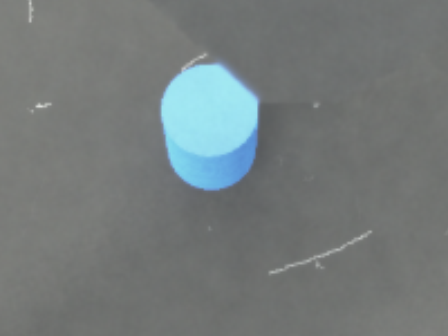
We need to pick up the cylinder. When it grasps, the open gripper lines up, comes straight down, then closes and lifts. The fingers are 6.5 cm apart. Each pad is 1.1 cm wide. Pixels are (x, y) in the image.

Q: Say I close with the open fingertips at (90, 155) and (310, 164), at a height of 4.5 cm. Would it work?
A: No.
